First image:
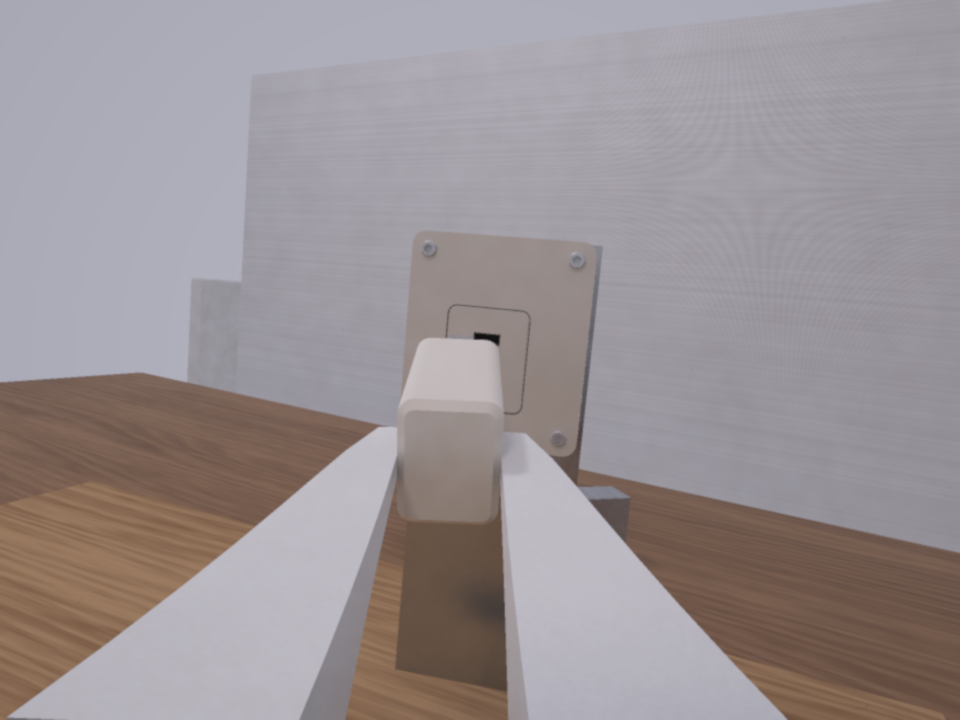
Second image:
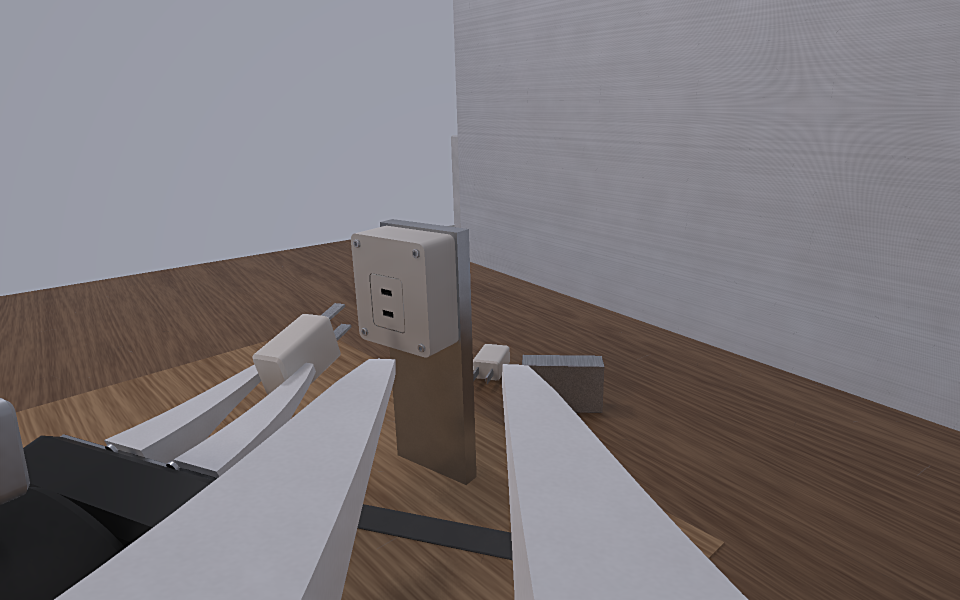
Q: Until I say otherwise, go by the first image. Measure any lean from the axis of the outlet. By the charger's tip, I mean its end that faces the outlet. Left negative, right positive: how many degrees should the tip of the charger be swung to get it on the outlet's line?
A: 10°
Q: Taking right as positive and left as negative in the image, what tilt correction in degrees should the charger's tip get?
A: 10°
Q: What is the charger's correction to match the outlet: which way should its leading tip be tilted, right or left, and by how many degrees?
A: Right, 10 degrees
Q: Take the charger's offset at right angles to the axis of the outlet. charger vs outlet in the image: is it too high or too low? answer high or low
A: high
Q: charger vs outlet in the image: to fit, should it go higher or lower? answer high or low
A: low
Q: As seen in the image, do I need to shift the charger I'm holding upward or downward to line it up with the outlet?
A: downward
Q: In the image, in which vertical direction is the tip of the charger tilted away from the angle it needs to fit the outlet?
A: Up
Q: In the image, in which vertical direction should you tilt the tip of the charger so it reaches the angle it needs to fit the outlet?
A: Down
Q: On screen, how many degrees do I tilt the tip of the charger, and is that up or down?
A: 14°, down
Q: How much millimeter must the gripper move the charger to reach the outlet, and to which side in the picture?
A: 1.3 mm to the right
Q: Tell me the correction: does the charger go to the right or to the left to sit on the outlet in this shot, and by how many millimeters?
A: To the right, 1.3 millimeters
